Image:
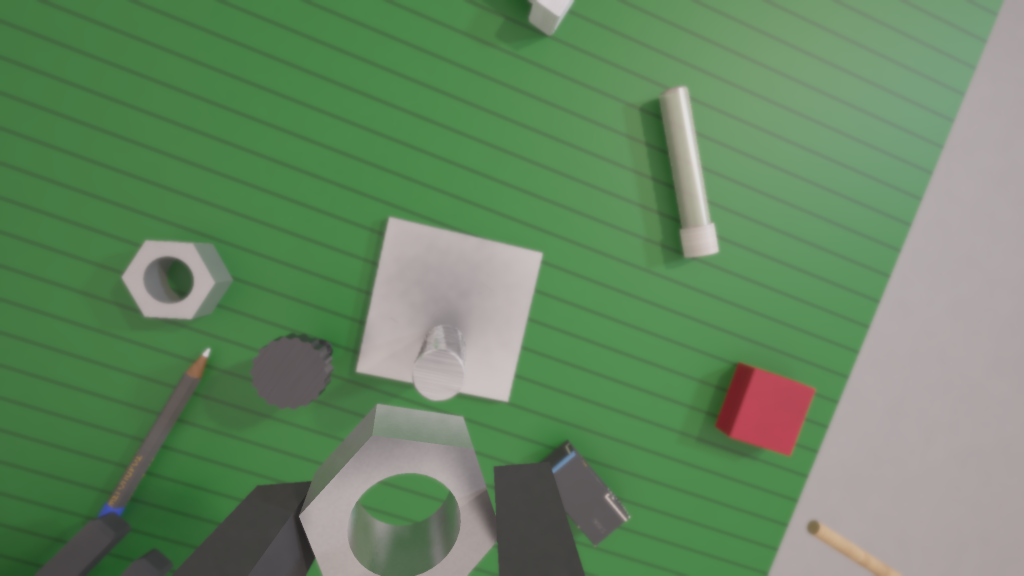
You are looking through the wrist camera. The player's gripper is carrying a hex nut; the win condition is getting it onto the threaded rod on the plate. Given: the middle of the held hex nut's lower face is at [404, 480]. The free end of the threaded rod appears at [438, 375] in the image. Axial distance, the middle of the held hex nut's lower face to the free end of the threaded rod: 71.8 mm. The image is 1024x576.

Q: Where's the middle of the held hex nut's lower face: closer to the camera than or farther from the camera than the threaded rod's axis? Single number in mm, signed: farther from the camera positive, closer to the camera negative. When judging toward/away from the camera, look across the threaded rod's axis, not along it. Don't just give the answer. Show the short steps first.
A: Leading end at [404, 480], threaded rod at [438, 375]
Gap along the axis ≈ 71.8 mm
Pushed straight on, it lands at [428, 387]
Its miss has a component of 13.2 px farther from the camera
Scale that way ≈ 2.73 px/mm
Offset = 13.2 / 2.73 = 4.8 mm
Answer: +4.8
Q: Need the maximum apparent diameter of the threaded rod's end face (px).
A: 51 px
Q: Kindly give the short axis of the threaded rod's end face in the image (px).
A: 49 px
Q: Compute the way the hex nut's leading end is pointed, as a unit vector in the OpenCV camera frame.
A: [-0.22, -0.11, 0.97]
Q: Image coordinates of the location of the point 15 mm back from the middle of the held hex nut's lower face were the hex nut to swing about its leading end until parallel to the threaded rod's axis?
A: [395, 518]
